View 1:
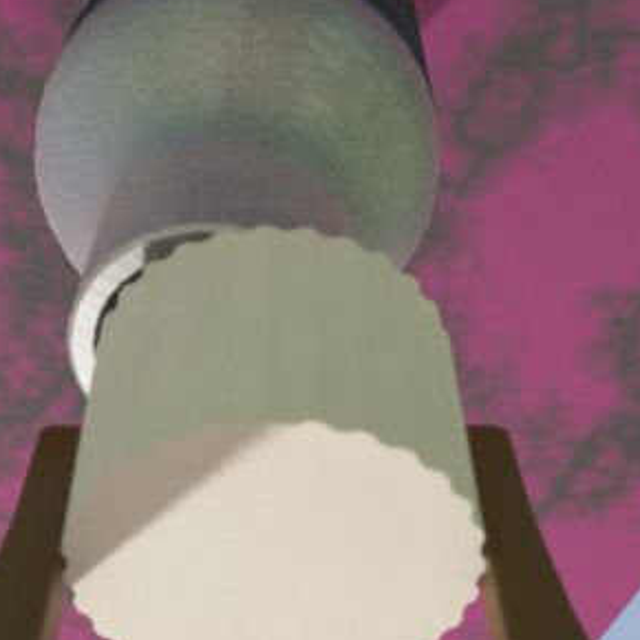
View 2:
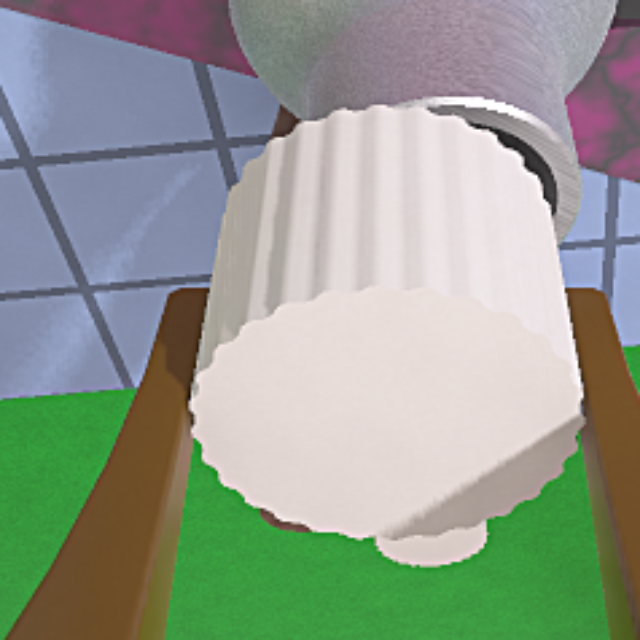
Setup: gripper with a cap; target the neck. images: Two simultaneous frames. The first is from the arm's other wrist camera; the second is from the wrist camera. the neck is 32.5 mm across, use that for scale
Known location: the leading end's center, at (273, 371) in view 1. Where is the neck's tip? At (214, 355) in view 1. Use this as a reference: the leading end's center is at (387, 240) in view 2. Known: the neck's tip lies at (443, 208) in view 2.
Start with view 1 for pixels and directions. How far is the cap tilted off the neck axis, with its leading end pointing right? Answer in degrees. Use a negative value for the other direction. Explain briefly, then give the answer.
Leading end at (273, 371)
20 mm back along its center line: (273, 514)
If it were straight, that would be at (267, 501)
The difference has a component of 8.0 px right
At about 10.79 px/mm, that's 8.0 / 10.79 = 0.7 mm
Its tail end leans asin(0.7 / 20) = 2° that way, so its leading end points left
Answer: -2
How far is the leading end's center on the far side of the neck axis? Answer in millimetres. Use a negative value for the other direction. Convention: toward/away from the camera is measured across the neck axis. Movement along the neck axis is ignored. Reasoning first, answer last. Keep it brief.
View 1: leading end at (273, 371), neck at (214, 355)
View 2: leading end at (387, 240), neck at (443, 208)
Let g be the gap along the axis, d the offset away from view 1's camera, and s the offset to the right in view 1
s ≈ 6.5 mm
In view 1 it looks 0.9 mm out along the axis: 0.59 g + 0.81 d - 0.03 s = 0.9
In view 2 it looks 3.0 mm out along the axis: 0.71 g - 0.69 d - 0.13 s = 3.0
Solving: g = 3.9 mm, d = -1.5 mm
Answer: -1.5
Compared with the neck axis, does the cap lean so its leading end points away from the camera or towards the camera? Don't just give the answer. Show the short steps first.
Leading end at (273, 371)
20 mm back along its center line: (273, 514)
If it were straight, that would be at (267, 501)
The difference has a component of 13.4 px away from the camera
At about 7.96 px/mm, that's 13.4 / 7.96 = 1.7 mm
Its tail end leans asin(1.7 / 20) = 5° that way, so its leading end points towards the camera
Answer: towards
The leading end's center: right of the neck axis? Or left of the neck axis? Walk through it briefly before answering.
Leading end at (273, 371), neck at (214, 355)
Gap along the axis ≈ 4.0 mm
Pushed straight on, it lands at (274, 349)
Its miss has a component of 59.9 px right
Scale that way ≈ 9.16 px/mm
Offset = 59.9 / 9.16 = 6.5 mm
Answer: right
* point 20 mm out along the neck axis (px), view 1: (199, 478)
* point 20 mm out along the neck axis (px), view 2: (456, 345)
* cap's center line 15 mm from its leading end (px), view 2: (387, 336)
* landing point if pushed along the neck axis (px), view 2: (386, 215)
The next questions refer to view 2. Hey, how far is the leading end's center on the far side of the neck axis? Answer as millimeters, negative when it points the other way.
0.5
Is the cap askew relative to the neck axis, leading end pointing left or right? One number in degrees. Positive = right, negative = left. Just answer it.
1
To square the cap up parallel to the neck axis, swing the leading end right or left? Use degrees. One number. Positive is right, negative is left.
-1
